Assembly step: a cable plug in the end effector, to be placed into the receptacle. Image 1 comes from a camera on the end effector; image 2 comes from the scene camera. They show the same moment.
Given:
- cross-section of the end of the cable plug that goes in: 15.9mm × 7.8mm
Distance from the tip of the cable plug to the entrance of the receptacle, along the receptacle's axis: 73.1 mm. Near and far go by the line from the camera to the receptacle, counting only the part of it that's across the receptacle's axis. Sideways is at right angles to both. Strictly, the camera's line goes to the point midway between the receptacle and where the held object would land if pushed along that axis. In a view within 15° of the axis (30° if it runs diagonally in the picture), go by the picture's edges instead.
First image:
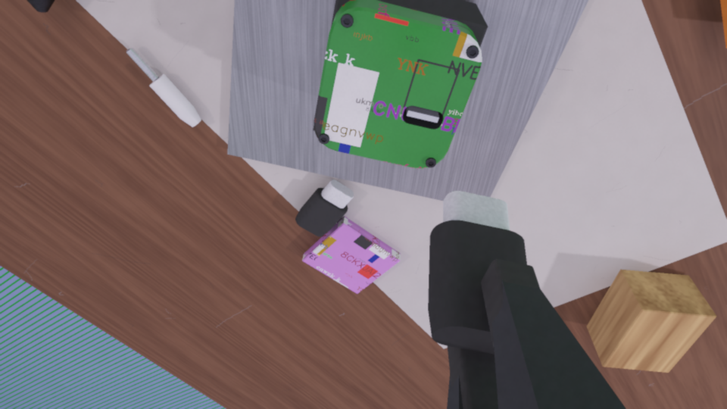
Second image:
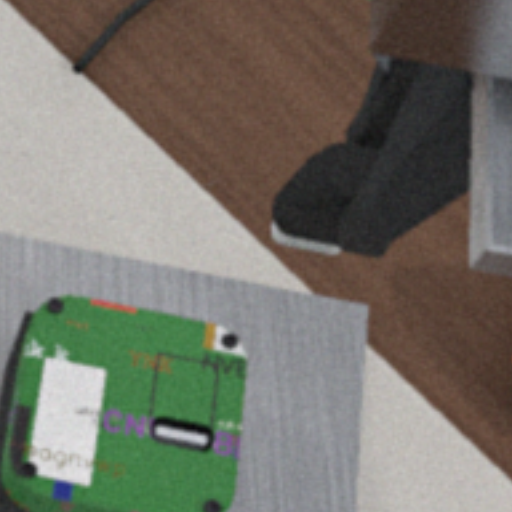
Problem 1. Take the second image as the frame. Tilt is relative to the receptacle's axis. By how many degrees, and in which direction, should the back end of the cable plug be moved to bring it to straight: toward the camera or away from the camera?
14.1°, away from the camera
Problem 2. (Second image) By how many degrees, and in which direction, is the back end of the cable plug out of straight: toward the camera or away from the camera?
14.1°, toward the camera
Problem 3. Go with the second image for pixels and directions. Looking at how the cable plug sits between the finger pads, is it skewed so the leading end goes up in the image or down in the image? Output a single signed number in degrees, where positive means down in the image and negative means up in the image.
-15.3
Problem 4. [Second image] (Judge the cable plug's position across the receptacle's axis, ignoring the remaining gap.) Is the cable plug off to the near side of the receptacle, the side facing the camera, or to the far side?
far
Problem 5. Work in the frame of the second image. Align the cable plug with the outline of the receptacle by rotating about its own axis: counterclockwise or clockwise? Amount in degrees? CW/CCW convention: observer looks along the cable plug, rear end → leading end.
0.4° clockwise
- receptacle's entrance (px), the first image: (422, 117)
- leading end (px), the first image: (474, 203)
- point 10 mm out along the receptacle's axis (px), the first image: (424, 129)
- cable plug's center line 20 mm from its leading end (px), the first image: (478, 273)
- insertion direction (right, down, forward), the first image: [0.06, -0.61, 0.79]
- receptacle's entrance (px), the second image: (182, 433)
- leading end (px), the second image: (308, 232)
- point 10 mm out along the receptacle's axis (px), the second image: (193, 416)
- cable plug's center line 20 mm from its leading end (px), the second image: (341, 202)
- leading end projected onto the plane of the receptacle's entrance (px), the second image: (209, 387)
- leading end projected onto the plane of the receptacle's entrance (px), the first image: (448, 86)
